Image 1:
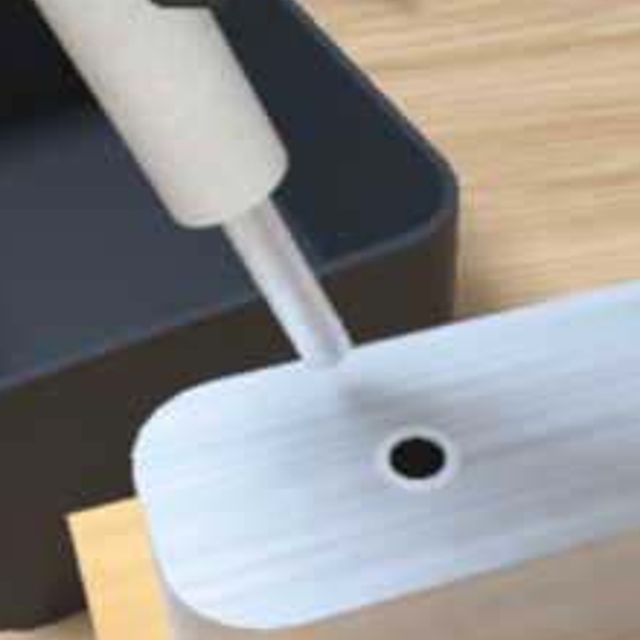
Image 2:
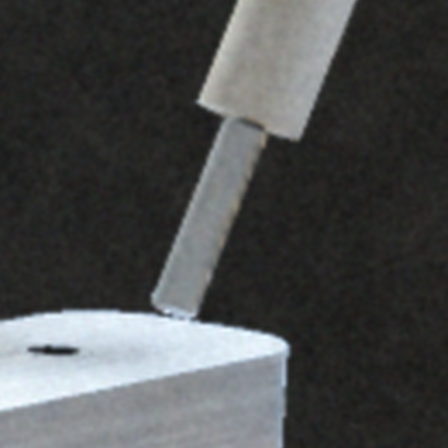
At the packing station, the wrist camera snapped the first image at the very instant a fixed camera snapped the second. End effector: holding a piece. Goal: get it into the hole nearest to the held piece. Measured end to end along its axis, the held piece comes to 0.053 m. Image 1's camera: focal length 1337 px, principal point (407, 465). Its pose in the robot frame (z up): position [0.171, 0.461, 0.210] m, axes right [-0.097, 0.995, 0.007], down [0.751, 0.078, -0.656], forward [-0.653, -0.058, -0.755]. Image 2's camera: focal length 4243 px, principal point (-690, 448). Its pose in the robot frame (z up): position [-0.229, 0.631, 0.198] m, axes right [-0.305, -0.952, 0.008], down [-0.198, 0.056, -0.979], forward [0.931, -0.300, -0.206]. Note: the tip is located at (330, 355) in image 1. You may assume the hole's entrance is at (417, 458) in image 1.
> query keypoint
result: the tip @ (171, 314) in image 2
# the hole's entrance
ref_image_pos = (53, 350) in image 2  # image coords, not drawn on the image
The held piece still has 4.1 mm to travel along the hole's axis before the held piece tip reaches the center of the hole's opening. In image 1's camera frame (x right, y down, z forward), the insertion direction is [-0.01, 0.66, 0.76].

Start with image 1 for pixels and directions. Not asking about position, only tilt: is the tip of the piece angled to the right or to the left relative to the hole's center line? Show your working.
Tip at (330, 355)
30 mm back along its center line: (143, 39)
If it were straight, that would be at (313, 16)
The difference has a component of 173.9 px to the left
At about 15.6 px/mm, that's 173.9 / 15.6 = 11.1 mm
Its back end leans asin(11.1 / 30) = 22° that way, so its tip points to the right
=> Right
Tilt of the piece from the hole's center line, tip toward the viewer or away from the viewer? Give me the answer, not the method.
Toward
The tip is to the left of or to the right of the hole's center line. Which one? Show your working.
Tip at (330, 355), hole at (417, 458)
Gap along the axis ≈ 4.1 mm
Pushed straight in, it lands at (332, 390)
Its miss has a component of 83.9 px to the left
Scale that way ≈ 12.36 px/mm
Offset = 83.9 / 12.36 = 6.8 mm
=> Left
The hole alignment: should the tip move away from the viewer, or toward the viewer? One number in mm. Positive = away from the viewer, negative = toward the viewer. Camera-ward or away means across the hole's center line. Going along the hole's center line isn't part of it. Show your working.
Image 1: tip at (330, 355), hole at (417, 458)
Image 2: tip at (171, 314), hole at (53, 350)
Let g be the gap along the axis, d the offset away from image 1's camera, and s the offset to the right in image 1
s ≈ -6.8 mm
In image 1 it looks 8.1 mm out along the axis: 0.66 g + 0.75 d + 0.04 s = 8.1
In image 2 it looks 3.6 mm out along the axis: 0.98 g - 0.15 d - 0.1 s = 3.6
Solving: g = 4.1 mm, d = 7.5 mm
=> -7.5
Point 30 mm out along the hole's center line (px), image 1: (423, 140)
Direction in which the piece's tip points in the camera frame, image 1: [0.37, 0.63, 0.68]
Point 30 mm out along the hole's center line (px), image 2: (68, 10)
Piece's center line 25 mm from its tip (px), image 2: (278, 45)
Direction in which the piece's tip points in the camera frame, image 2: [-0.36, 0.93, 0.07]
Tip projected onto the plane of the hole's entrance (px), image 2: (168, 360)
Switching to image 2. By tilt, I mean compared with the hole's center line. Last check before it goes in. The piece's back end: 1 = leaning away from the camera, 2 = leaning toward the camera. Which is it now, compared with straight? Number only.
1
